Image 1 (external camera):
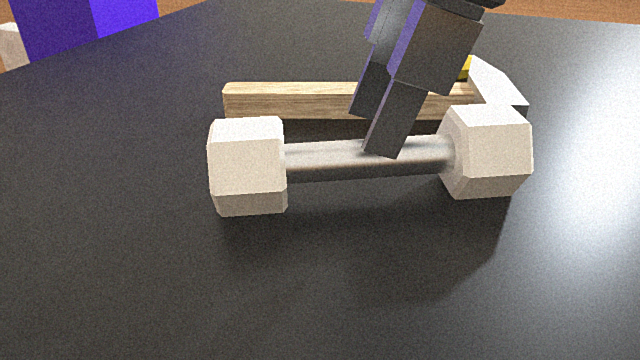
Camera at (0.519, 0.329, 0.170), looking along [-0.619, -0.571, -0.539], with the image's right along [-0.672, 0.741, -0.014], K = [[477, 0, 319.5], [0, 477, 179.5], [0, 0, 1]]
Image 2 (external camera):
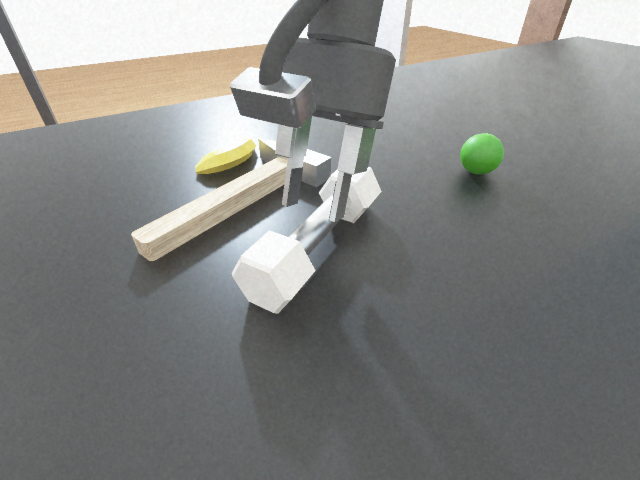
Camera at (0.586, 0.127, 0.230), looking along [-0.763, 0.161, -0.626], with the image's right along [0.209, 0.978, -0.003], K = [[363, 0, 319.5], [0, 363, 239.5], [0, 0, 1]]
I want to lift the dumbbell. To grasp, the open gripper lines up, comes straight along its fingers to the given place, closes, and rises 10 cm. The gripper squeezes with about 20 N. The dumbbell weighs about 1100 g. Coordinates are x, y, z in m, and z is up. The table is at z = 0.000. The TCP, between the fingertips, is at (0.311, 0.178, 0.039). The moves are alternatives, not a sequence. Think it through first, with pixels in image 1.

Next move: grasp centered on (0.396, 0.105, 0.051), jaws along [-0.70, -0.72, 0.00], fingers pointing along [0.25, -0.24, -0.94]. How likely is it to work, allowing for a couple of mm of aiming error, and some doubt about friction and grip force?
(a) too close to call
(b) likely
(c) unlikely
Open fingertips: (182, 111) and (167, 146)
Their height above the table: 0.051 m
Way in: clear.
Between the pads: nothing. They close 0.008 m to the side of it.
Answer: c

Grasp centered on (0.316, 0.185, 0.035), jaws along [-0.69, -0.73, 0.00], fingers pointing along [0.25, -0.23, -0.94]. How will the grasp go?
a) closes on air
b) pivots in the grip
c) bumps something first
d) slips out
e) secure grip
Open fingertips: (367, 128) and (380, 164)
Their height above the table: 0.035 m
Way in: clear.
The fingers overlap it by 0.005 m from their tips.
They meet a corner or a slope.
That's too steep for friction to hold.
Answer: d
